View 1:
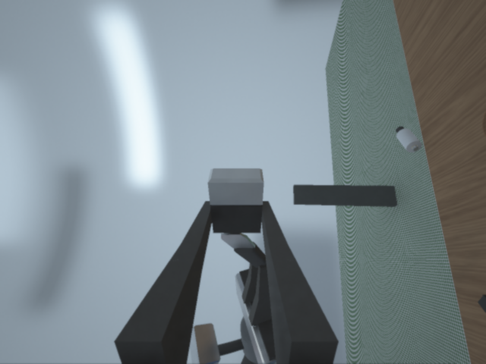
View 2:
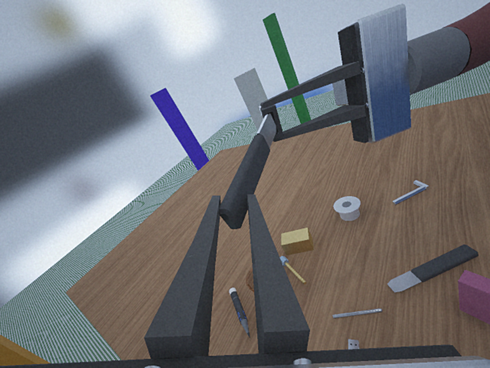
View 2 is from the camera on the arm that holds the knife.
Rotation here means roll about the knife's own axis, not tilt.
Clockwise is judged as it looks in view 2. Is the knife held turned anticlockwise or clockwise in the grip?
Anticlockwise

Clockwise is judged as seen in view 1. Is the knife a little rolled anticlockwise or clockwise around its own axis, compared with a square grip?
Clockwise

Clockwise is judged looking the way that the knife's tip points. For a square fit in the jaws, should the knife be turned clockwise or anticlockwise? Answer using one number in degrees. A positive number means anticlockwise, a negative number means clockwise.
-28
